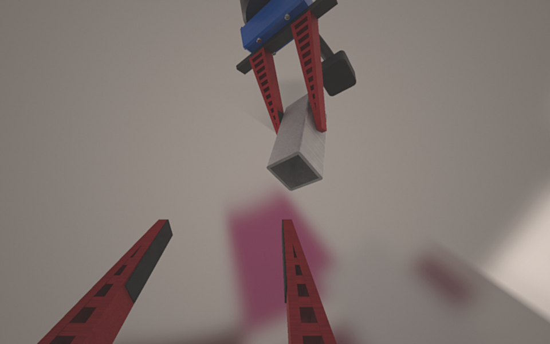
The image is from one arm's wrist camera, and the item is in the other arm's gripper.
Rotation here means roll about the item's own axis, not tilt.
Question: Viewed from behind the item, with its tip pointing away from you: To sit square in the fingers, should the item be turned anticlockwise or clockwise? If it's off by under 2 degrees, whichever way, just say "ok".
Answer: anticlockwise
